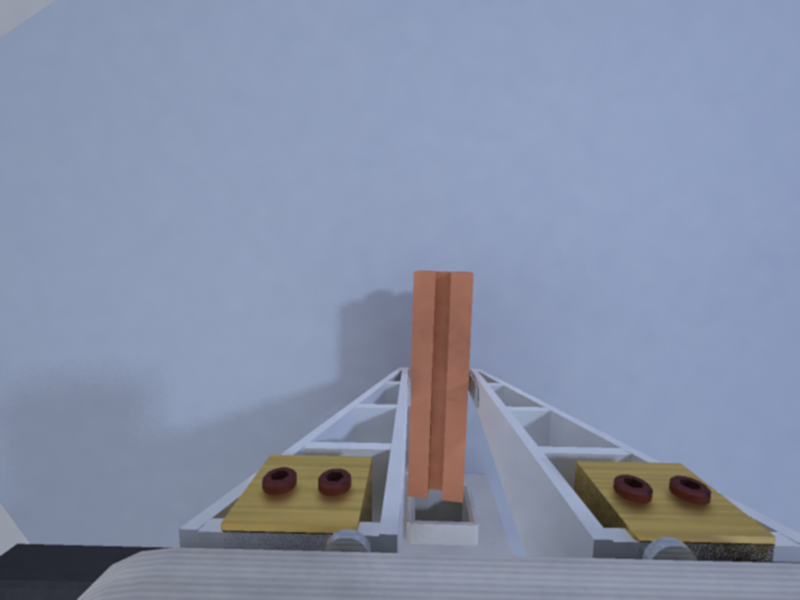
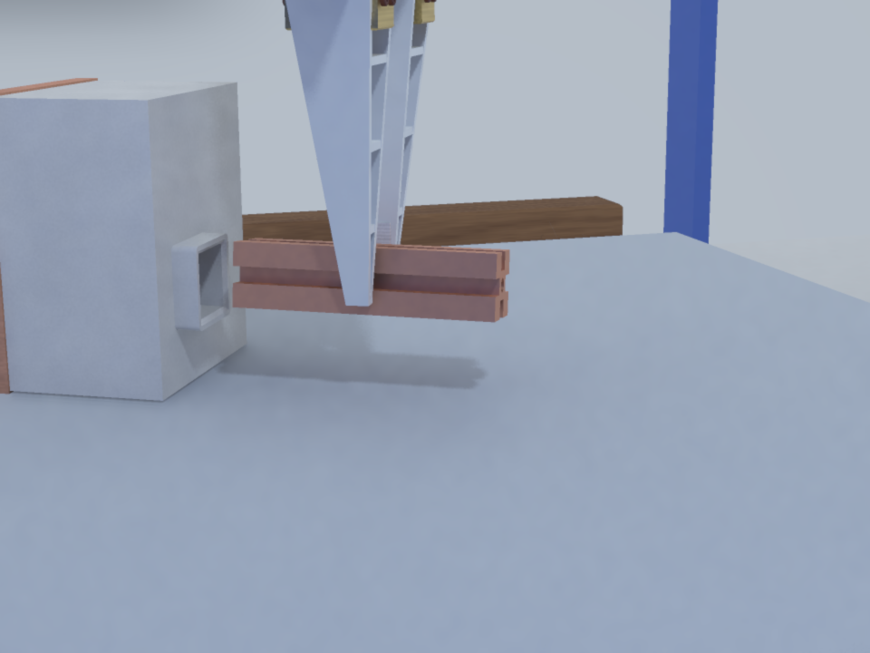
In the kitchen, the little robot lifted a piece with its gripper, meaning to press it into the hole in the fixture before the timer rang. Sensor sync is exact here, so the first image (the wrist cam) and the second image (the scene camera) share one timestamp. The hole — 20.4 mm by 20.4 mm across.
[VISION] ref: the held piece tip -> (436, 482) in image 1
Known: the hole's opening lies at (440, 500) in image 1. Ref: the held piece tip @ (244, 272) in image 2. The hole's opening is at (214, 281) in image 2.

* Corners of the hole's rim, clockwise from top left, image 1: (415, 484), (463, 485), (470, 519), (415, 518)
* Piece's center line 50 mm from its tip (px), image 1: (441, 356)
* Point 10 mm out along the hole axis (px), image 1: (441, 477)
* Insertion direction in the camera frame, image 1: [-0.02, 0.99, 0.12]
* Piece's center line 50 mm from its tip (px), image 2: (400, 280)
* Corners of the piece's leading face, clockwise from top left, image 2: (233, 241), (256, 238), (255, 301), (232, 307)
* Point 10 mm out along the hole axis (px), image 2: (244, 282)
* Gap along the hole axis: 9.4 mm
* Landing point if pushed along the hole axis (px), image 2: (216, 270)
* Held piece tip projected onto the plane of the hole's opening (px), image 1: (435, 505)
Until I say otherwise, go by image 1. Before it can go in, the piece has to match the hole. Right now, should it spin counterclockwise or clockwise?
counterclockwise
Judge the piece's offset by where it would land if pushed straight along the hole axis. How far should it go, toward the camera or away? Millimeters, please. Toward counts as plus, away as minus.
-3.1 mm
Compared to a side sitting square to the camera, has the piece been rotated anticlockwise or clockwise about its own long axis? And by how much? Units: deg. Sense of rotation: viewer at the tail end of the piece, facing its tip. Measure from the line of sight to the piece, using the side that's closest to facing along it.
Clockwise, 2°
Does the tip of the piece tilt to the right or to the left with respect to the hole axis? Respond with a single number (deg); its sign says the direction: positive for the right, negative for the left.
0
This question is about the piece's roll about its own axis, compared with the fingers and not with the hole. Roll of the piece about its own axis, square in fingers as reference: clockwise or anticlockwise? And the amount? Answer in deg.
Clockwise, 7°
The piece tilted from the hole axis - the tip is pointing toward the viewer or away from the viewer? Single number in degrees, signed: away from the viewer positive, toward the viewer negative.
0
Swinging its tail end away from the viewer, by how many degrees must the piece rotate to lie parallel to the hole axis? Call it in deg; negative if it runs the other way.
0
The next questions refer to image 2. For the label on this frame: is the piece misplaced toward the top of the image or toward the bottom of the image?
Top
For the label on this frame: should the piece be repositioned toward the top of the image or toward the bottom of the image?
Bottom
